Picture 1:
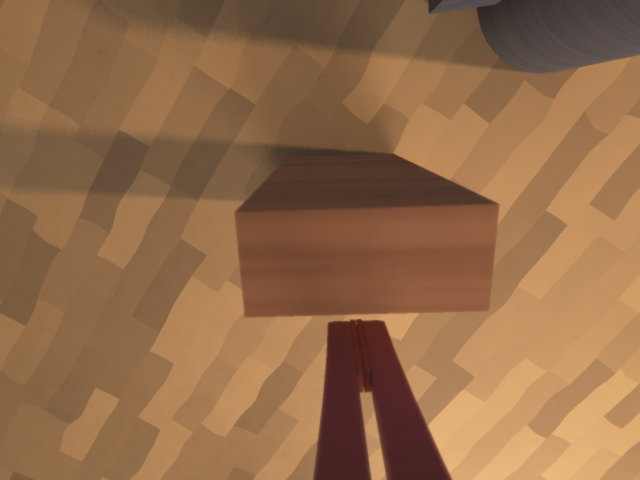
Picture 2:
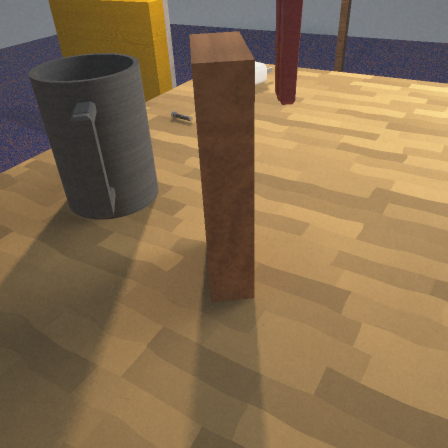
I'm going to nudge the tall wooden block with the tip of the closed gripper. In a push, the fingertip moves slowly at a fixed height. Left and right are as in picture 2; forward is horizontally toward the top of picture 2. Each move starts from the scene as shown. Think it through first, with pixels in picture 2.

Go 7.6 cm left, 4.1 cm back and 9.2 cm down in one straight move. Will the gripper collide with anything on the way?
Path of the gripper's tip: (284, 99) to (141, 304)
Height above the table: 10.3 cm to 1.1 cm
After 2.4 cm, a finger hits the tall wooden block at (250, 53).
Answer: Yes

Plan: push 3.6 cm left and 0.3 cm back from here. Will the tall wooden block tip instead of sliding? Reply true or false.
Center of mass: (224, 175)
Path: (284, 99) to (209, 104)
The push is 10.3 cm up, and the edge of the base is 1.2 cm past the center of mass.
Tipping takes table friction over about 0.1, and most tables have more.
Answer: true

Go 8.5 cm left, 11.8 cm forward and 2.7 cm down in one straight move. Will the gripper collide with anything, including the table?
Path of the gripper's tip: (284, 99) to (150, 87)
Height above the table: 10.3 cm to 7.6 cm
After 3.0 cm, a finger hits the tall wooden block at (241, 36).
Answer: Yes
